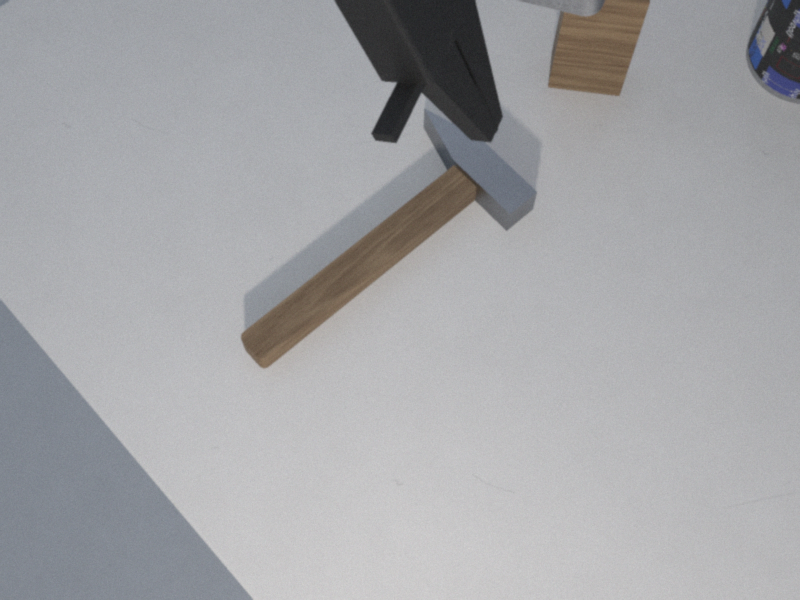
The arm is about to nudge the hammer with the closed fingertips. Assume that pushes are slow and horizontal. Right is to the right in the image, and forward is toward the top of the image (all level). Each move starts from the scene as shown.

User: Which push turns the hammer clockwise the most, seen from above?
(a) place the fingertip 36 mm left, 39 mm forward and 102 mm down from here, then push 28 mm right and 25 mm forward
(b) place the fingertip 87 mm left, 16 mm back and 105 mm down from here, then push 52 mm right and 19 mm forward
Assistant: (a)

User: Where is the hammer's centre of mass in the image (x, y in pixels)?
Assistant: (468, 183)

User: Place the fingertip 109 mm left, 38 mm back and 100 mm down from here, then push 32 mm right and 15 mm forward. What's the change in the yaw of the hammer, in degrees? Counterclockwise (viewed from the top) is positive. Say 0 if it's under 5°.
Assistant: 0

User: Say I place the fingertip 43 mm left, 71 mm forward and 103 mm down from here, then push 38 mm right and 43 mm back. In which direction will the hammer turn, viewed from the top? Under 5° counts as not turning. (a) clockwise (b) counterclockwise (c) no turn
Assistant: c

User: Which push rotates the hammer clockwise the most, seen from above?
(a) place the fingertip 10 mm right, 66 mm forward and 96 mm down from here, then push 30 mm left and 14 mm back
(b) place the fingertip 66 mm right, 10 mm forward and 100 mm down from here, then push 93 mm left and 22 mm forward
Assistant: (b)
